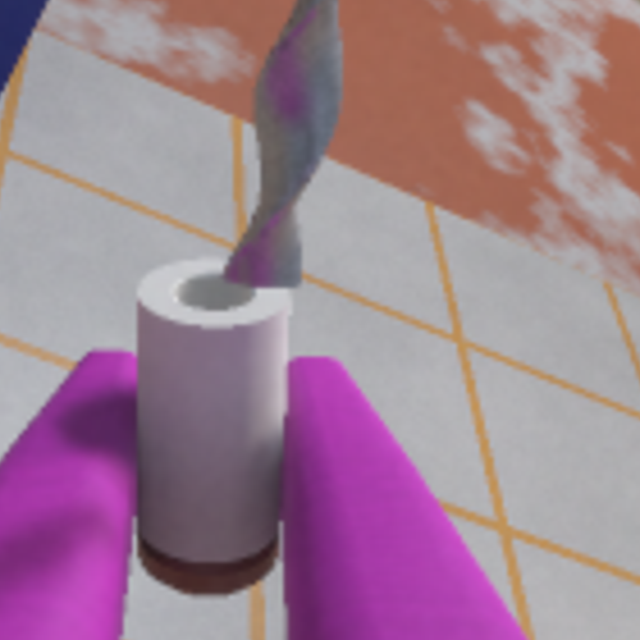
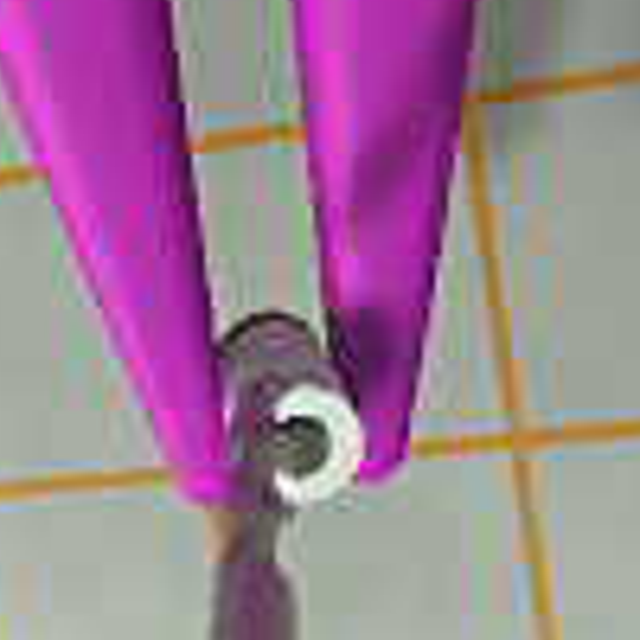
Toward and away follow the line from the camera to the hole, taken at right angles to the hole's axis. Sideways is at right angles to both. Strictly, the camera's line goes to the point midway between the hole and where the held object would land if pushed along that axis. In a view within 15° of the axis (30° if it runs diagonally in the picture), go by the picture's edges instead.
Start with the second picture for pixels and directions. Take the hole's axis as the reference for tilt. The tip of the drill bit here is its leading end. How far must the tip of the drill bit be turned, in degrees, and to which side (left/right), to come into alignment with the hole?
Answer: 8 degrees, left
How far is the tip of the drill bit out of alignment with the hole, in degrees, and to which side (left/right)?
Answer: 8 degrees, right
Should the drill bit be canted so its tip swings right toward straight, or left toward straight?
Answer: Left
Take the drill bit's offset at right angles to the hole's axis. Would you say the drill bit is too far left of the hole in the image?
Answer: Yes
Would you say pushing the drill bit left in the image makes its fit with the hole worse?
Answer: Yes
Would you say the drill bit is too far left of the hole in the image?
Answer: Yes
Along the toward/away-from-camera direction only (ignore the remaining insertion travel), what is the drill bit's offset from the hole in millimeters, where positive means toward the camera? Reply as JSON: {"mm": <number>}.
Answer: {"mm": 8.1}
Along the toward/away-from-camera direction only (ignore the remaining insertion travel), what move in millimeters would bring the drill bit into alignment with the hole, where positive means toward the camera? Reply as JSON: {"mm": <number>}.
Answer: {"mm": -8.1}
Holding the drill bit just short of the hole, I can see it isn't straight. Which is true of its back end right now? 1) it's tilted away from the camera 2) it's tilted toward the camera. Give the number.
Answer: 2
